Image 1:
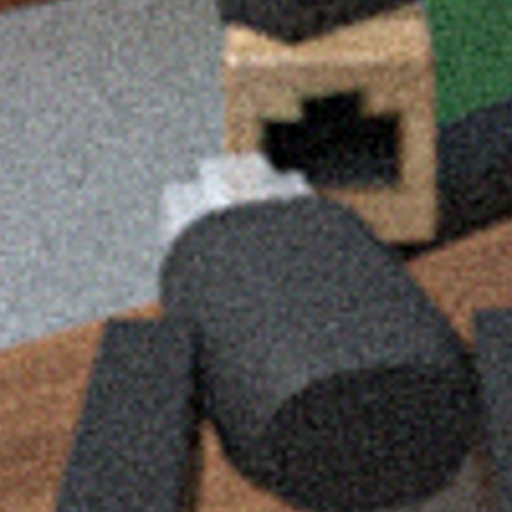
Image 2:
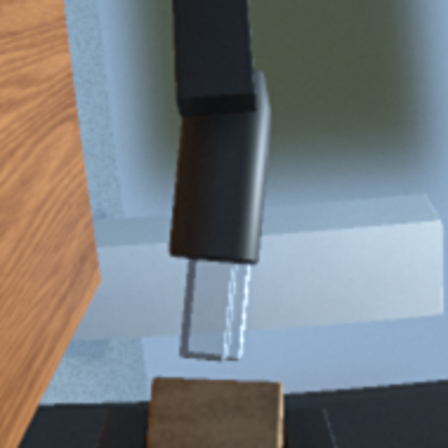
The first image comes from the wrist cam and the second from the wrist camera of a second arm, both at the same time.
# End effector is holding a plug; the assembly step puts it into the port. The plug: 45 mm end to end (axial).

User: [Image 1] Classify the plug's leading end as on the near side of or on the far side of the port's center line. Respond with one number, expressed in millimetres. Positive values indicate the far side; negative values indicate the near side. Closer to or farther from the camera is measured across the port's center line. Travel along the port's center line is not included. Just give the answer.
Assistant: 4
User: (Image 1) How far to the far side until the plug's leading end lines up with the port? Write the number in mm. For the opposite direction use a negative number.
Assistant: -4
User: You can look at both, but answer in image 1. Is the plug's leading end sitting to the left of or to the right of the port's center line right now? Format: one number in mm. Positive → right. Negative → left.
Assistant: -8
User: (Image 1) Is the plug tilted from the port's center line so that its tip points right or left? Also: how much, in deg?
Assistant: left, 13.7°
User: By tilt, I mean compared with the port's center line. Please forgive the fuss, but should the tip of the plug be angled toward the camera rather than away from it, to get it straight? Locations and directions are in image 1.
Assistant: Yes
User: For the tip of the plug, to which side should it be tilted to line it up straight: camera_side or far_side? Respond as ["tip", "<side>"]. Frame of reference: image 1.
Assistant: ["tip", "camera_side"]
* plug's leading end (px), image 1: [232, 215]
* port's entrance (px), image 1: [331, 152]
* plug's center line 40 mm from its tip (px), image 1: [352, 411]
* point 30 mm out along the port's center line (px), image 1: [332, 302]
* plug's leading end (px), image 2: [204, 356]
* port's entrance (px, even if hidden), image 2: [221, 387]
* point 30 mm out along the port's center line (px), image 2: [231, 192]
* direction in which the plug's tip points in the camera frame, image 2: [-0.09, 0.98, -0.15]
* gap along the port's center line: 6 mm
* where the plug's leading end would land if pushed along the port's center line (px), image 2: [202, 392]
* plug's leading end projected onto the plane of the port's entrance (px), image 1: [235, 190]
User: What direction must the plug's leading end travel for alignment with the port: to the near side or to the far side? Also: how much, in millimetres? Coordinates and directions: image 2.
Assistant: near side, 9 mm
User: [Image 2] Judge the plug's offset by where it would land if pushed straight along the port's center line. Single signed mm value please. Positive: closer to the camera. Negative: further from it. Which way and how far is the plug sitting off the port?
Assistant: -9
